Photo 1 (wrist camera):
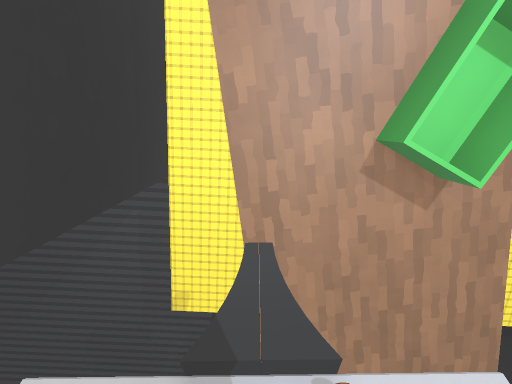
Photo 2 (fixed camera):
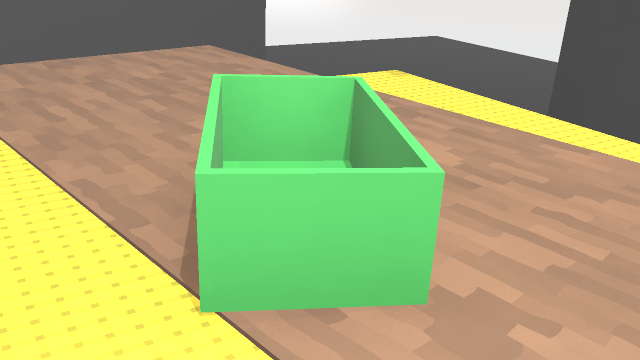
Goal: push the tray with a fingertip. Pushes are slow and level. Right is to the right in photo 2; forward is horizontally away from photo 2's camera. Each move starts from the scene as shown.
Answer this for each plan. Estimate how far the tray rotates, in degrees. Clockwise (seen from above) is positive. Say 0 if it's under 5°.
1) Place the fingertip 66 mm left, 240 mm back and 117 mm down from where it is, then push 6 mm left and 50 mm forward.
-11
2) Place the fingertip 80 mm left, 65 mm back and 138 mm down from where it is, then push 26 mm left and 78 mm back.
-15
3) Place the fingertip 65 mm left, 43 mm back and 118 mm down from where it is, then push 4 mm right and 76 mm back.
10
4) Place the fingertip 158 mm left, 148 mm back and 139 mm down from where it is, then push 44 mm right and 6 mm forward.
16
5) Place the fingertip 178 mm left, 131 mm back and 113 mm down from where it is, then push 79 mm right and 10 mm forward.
24
